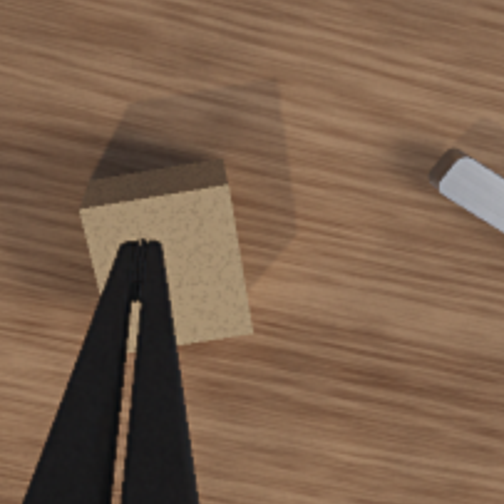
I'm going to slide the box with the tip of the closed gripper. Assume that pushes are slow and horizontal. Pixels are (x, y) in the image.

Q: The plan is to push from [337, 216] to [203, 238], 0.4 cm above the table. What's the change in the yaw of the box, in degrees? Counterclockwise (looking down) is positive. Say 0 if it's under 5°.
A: 0
